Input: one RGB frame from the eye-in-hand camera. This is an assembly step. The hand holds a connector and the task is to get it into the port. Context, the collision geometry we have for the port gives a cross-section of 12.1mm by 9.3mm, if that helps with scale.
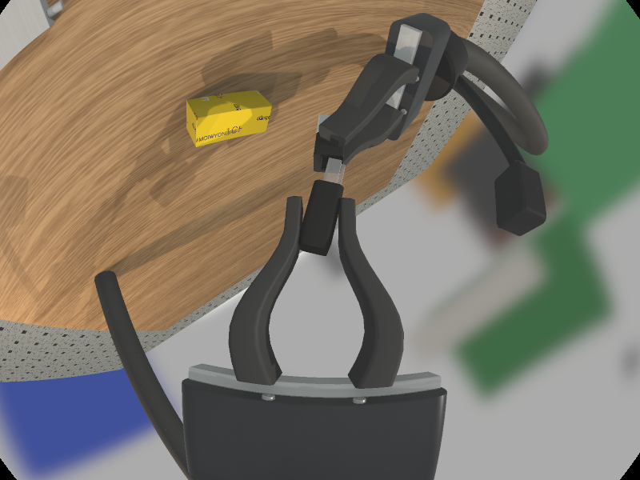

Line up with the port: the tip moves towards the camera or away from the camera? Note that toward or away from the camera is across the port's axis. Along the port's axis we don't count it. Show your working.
Tip at [334, 165], port at [327, 164]
Gap along the axis ≈ 2.1 mm
Pushed straight in, it lands at [335, 161]
Its miss has a component of 2.9 px towards the camera
Scale that way ≈ 1.12 px/mm
Offset = 2.9 / 1.12 = 2.6 mm
=> away

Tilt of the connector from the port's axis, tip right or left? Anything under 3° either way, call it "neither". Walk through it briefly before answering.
Tip at [334, 165]
30 mm back along its center line: [321, 216]
If it were straight, that would be at [330, 216]
The difference has a component of 9.2 px left
At about 2.13 px/mm, that's 9.2 / 2.13 = 4.3 mm
Its rear end leans asin(4.3 / 30) = 8° that way, so its tip points right
=> right

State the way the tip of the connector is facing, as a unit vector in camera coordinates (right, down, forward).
[0.24, -0.93, 0.30]

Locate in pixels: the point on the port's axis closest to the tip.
[327, 167]
